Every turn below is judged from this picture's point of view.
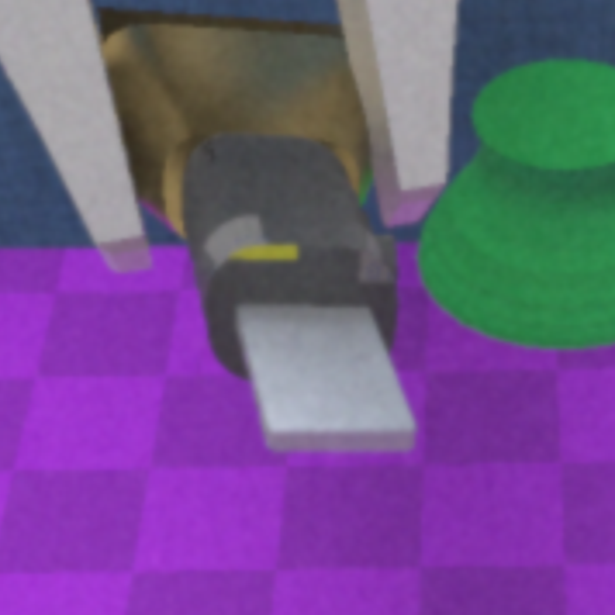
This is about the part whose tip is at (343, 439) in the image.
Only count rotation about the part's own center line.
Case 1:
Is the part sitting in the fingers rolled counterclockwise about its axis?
no
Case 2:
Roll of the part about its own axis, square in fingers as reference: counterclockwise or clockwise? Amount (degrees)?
clockwise, 11.5°
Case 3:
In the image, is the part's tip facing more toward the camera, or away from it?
toward
